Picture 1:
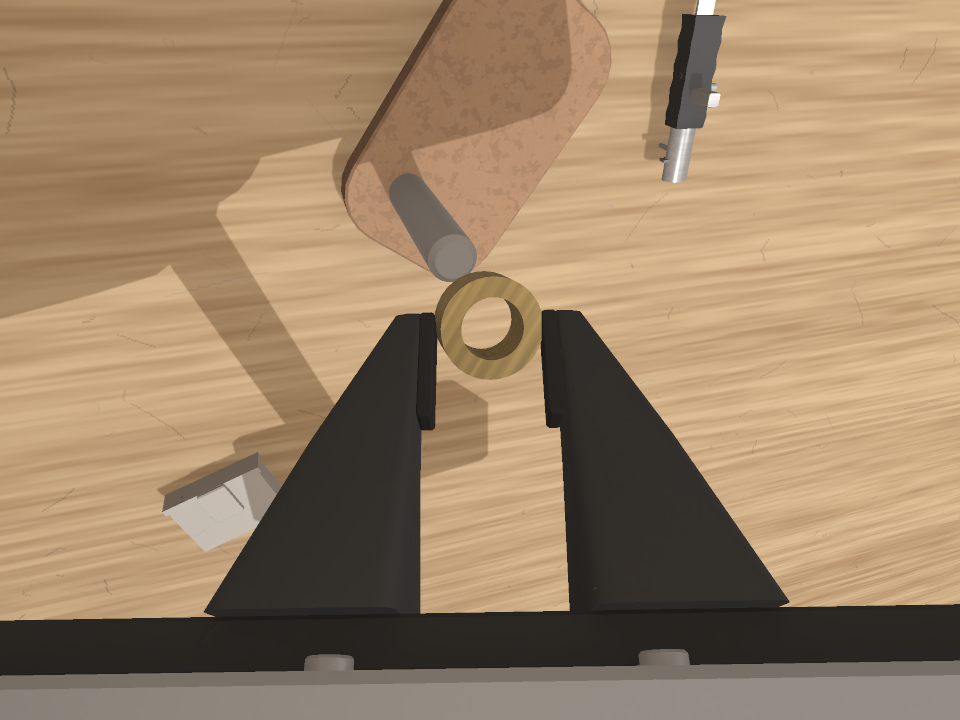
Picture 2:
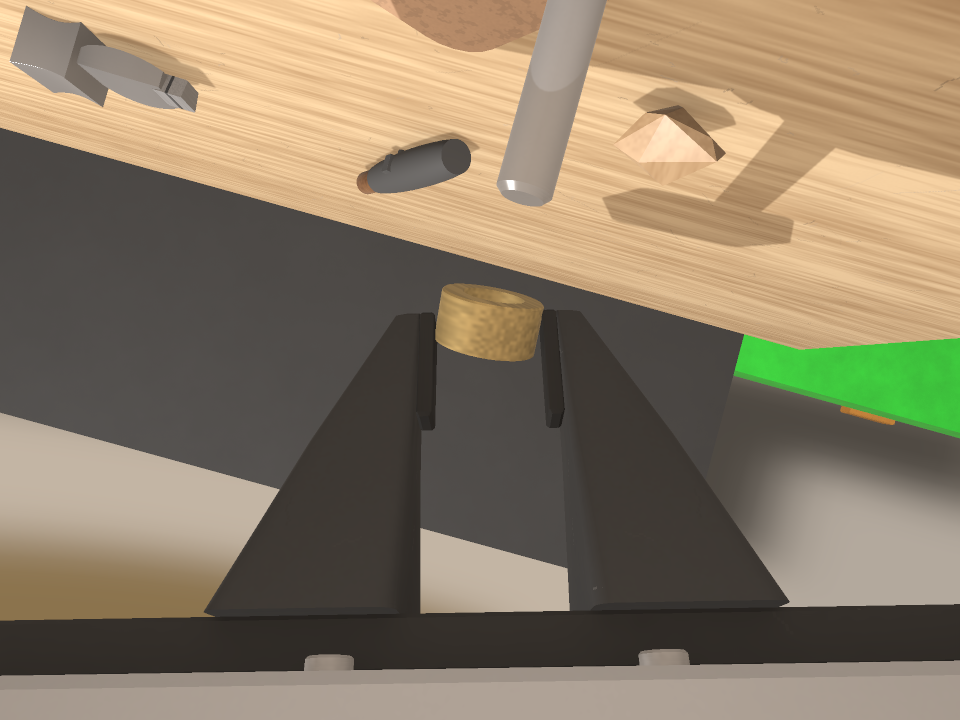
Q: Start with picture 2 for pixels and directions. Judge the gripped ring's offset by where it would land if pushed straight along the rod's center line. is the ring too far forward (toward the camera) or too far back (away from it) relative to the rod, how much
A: too far forward, 4 mm

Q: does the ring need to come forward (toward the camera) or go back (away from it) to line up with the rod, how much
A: back, 4 mm

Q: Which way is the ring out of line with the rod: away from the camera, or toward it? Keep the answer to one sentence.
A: It is out of line toward the camera.

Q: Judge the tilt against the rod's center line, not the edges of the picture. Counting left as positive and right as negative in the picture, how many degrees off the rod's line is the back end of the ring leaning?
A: -5°

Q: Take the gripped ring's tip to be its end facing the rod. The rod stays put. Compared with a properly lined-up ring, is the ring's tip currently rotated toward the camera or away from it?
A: The tip is rotated 17° toward the camera.
